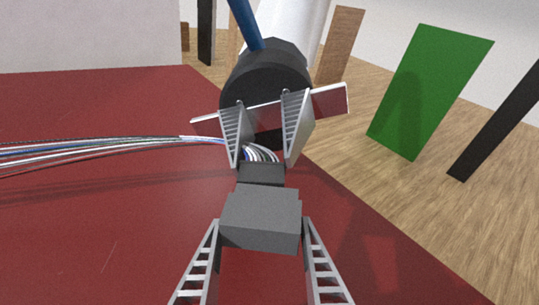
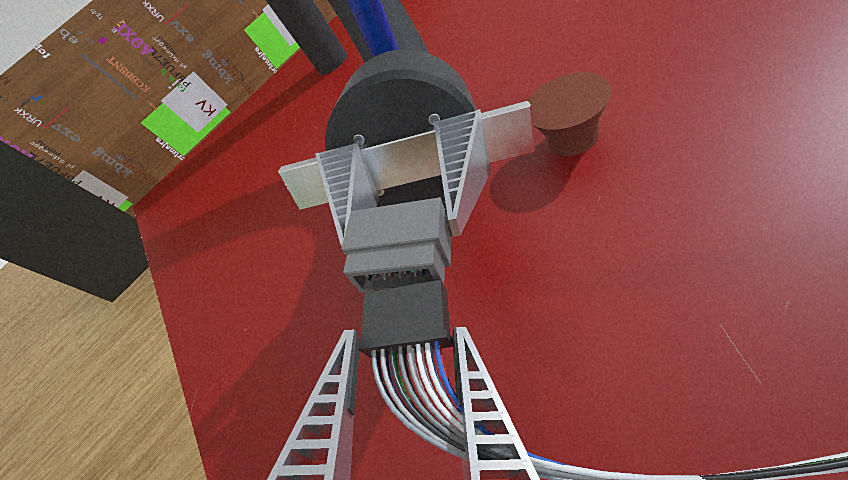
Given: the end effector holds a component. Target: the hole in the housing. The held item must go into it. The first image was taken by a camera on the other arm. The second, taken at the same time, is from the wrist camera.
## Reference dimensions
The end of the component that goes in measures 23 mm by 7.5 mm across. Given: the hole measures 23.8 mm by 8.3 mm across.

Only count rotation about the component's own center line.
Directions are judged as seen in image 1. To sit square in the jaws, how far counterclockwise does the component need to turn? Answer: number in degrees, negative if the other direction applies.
17

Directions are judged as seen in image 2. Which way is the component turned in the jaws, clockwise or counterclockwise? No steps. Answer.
Counterclockwise
